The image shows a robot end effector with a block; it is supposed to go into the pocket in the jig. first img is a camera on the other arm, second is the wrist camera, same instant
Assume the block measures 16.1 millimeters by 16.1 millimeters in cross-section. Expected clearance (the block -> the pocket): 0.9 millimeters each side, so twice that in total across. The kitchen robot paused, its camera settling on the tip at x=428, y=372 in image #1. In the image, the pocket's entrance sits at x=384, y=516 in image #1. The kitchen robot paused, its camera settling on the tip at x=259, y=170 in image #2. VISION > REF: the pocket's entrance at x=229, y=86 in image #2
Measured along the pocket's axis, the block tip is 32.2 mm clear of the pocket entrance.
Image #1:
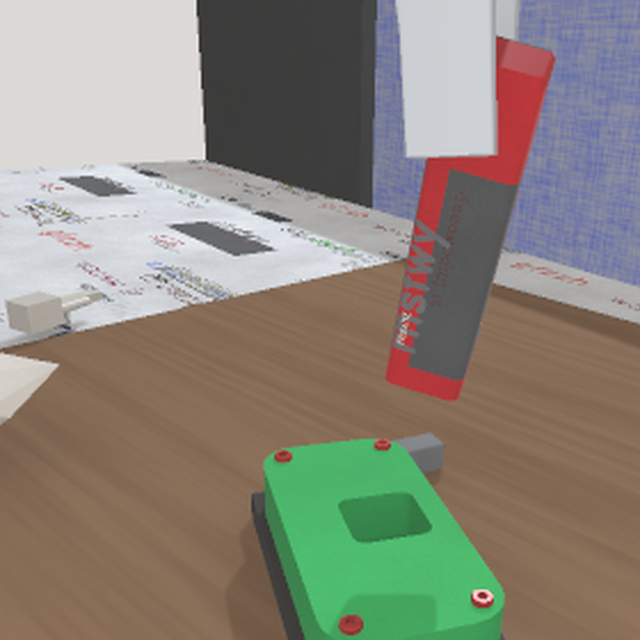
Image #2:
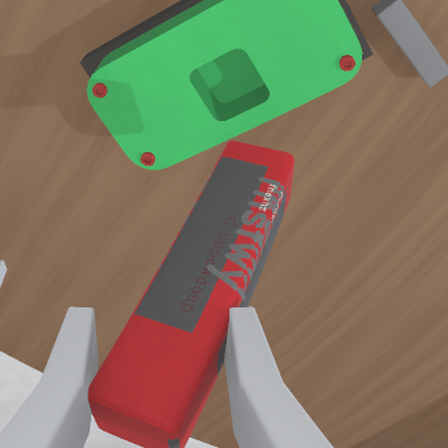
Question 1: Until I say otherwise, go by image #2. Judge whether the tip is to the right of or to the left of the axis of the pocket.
Right
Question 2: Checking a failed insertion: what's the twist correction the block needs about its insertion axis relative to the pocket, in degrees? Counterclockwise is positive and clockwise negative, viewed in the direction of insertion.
32°
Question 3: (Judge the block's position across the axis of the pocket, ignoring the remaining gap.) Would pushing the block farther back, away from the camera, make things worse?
Yes
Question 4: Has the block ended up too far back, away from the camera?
Yes
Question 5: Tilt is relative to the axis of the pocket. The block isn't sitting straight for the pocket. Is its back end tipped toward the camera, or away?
Away
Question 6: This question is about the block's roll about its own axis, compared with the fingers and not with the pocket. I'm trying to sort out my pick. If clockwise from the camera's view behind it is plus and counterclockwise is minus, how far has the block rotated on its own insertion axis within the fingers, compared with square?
-4°
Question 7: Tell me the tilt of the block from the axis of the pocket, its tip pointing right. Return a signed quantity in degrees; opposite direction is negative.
15
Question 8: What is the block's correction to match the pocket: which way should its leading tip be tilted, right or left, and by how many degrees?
Left, 15 degrees
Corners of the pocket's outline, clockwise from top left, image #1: x=335, y=501, x=409, y=490, x=436, y=531, x=356, y=544
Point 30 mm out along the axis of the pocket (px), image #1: x=388, y=393
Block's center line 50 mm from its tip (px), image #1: x=479, y=153
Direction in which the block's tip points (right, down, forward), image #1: [-0.18, 0.72, 0.67]
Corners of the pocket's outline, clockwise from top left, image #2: x=185, y=74, x=242, y=44, x=273, y=97, x=217, y=124
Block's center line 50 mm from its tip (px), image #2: x=174, y=350
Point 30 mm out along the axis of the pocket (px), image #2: x=222, y=139
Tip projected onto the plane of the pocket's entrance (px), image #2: x=260, y=108
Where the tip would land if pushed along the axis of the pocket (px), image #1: x=420, y=499
